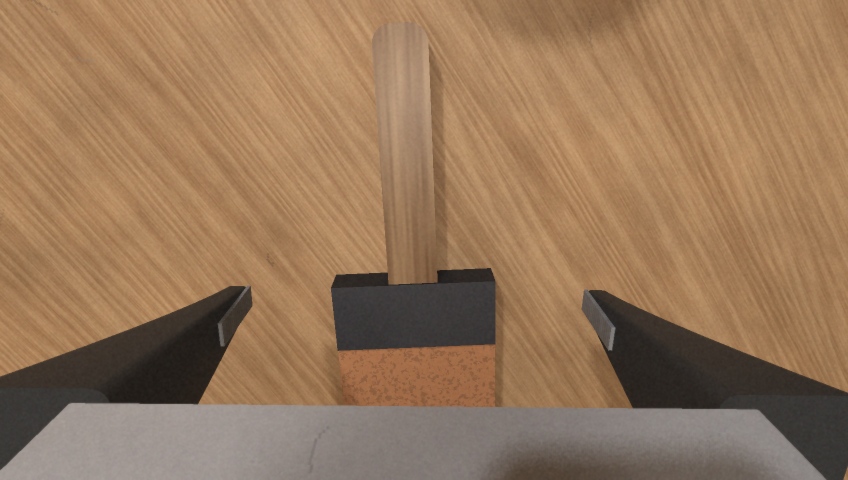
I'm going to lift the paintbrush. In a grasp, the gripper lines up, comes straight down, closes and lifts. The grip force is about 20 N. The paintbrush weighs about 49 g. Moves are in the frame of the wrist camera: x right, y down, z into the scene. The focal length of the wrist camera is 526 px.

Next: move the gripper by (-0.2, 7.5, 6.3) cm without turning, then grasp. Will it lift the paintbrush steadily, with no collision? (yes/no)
no

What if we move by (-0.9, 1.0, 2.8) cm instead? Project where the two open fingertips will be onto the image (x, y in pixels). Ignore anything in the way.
(252, 316) and (534, 319)

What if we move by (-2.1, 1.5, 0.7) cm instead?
(193, 340) and (509, 343)

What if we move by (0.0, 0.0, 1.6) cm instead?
(267, 290) and (567, 294)

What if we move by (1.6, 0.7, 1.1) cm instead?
(313, 313) and (622, 316)
